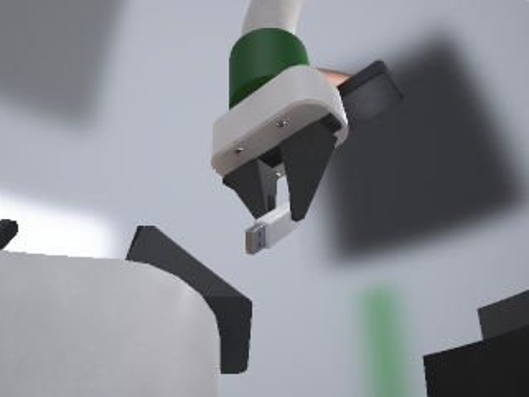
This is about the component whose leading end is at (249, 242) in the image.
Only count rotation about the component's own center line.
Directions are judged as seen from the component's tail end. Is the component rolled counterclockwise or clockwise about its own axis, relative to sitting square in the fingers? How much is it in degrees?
counterclockwise, 28°
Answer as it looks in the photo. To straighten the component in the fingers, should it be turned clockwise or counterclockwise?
counterclockwise
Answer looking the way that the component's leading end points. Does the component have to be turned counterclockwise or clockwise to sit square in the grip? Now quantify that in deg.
clockwise, 28°
